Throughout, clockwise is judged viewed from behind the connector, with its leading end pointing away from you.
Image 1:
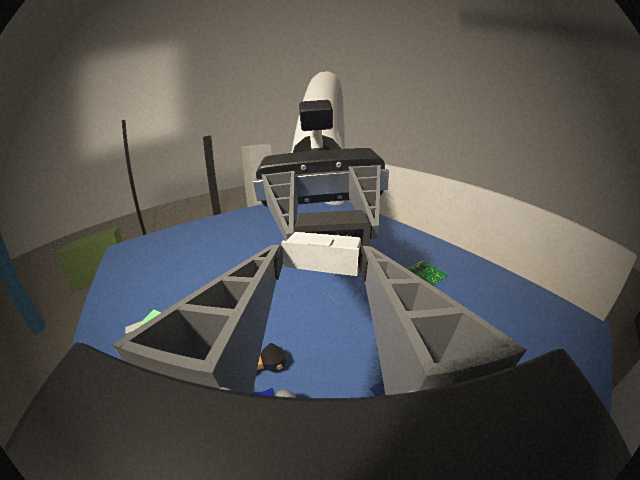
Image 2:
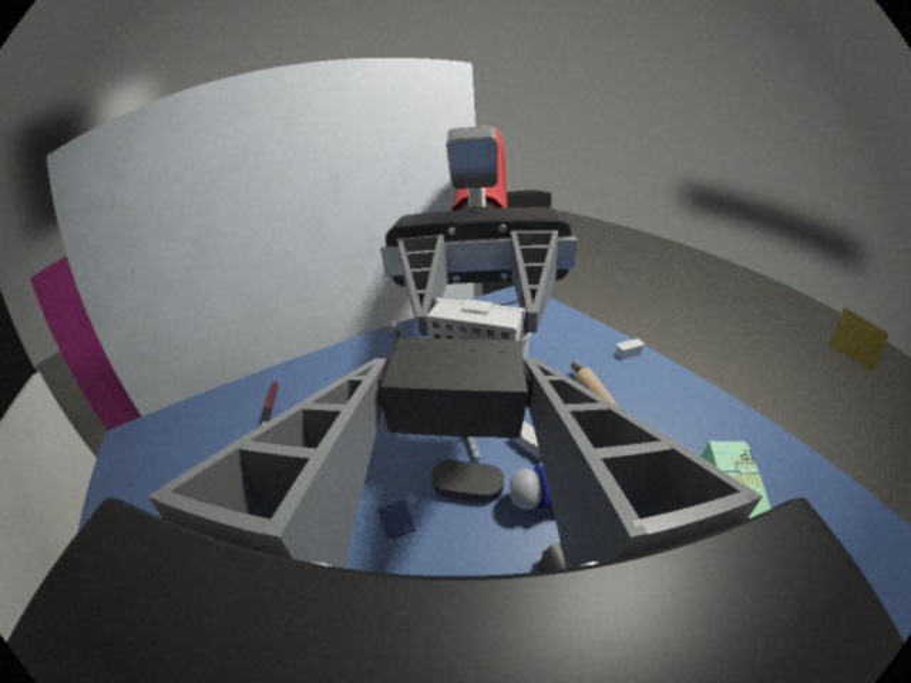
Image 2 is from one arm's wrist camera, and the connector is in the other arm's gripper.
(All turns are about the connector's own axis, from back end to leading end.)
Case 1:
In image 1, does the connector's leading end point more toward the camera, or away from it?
Away
